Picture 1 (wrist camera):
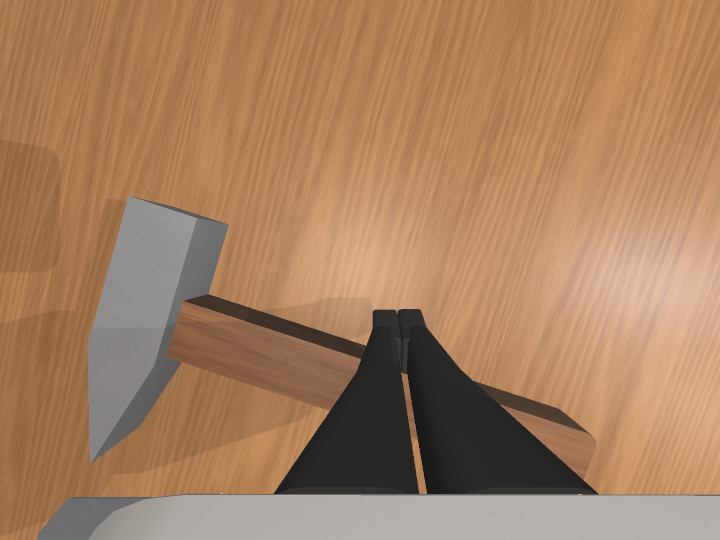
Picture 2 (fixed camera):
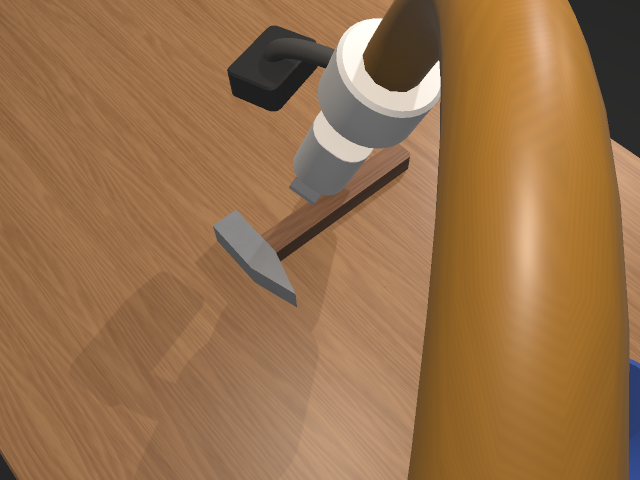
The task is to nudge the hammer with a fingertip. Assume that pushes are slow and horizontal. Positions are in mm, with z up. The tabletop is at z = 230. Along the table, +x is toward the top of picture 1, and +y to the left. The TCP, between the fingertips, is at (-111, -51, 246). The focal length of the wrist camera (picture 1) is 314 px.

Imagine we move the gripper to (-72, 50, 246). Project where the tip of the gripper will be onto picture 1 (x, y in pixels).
(117, 217)

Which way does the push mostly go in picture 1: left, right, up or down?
left

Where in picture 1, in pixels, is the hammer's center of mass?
(179, 315)

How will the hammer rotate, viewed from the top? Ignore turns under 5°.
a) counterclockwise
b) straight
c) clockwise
a

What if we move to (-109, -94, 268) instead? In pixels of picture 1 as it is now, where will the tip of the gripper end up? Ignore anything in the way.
(554, 338)

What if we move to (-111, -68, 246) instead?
(442, 325)

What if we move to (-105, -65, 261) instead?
(444, 320)
